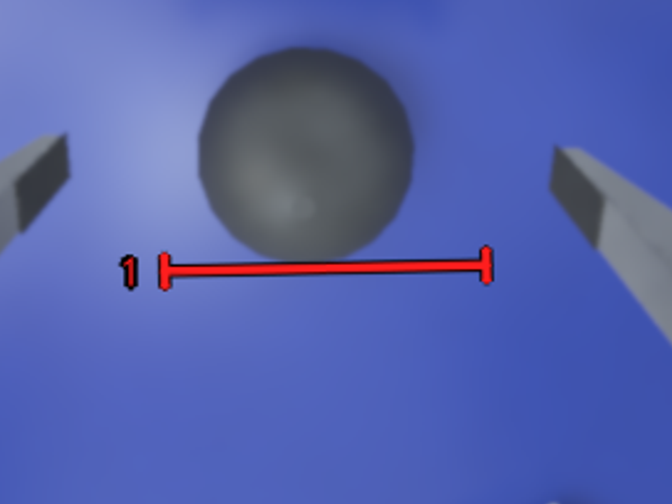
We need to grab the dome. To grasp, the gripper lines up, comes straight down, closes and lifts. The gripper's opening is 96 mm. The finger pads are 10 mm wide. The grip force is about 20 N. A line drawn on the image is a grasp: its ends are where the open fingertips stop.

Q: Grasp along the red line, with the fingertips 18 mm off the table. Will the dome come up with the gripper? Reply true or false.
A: false
